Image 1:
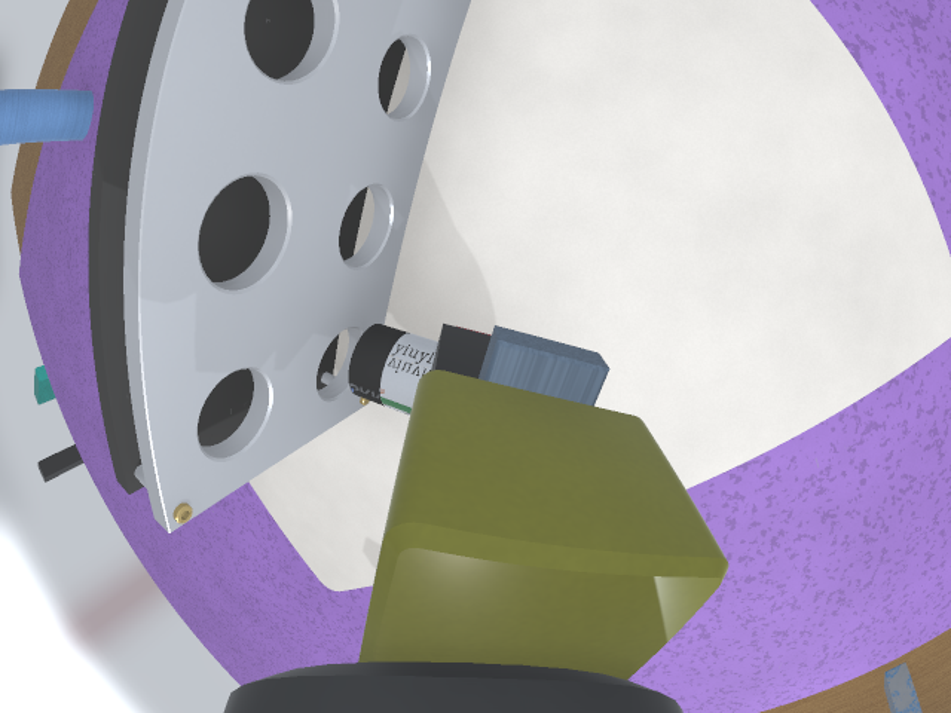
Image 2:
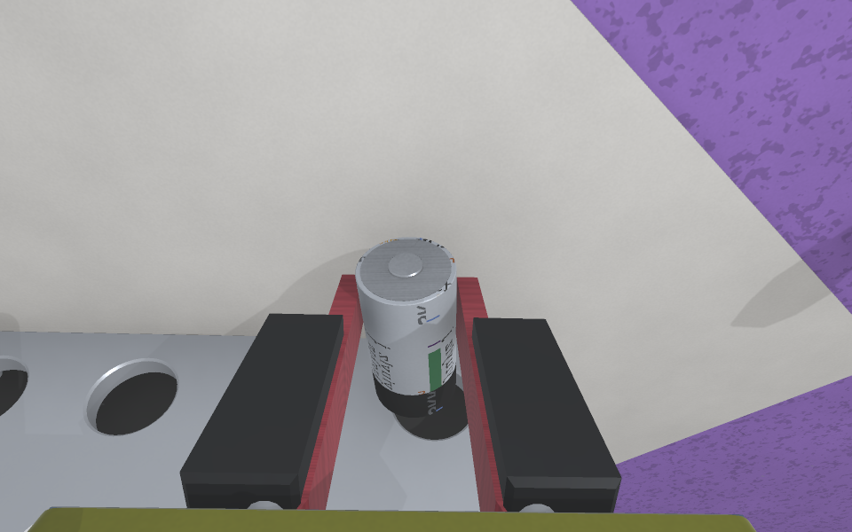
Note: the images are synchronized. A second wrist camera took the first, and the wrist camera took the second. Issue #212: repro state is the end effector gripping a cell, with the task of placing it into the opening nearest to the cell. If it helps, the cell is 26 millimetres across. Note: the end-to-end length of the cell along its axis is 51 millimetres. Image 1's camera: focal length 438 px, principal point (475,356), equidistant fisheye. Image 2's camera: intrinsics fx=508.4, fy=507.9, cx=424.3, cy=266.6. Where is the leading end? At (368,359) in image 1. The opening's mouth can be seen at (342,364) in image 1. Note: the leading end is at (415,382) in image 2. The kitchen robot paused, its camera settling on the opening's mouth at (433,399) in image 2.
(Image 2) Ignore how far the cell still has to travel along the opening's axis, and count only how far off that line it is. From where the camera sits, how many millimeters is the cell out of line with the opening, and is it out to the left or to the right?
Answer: 6 mm, to the left
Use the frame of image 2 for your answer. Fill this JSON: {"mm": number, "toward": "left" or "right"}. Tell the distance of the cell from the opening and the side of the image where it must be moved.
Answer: {"mm": 6, "toward": "right"}
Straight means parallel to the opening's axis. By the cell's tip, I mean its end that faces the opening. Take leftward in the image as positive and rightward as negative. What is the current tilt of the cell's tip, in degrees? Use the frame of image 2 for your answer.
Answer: -4°
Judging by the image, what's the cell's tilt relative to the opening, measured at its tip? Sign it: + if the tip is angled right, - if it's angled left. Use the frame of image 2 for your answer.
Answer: 4°
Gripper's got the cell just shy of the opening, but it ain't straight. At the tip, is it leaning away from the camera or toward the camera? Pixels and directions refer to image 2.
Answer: Toward
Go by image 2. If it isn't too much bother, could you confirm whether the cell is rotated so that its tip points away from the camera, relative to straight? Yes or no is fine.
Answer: No
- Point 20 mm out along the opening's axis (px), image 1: (388,386)
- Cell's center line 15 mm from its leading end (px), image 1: (406,372)
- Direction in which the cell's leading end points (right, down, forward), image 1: [-0.93, -0.29, 0.22]
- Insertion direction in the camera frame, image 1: [-0.90, -0.37, 0.25]
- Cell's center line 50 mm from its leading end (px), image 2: (405,267)
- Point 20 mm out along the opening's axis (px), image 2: (436,366)
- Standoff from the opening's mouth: 10 mm
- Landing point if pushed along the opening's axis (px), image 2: (415,398)
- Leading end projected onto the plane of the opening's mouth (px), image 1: (345,348)
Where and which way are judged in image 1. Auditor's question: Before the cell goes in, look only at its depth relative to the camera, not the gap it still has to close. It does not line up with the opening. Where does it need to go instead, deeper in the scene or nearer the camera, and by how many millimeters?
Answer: Deeper in the scene, 3 mm
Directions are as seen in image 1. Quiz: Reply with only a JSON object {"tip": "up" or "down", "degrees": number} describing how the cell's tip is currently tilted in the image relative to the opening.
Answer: {"tip": "down", "degrees": 5}
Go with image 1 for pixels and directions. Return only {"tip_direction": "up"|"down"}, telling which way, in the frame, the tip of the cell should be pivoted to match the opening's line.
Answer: {"tip_direction": "up"}
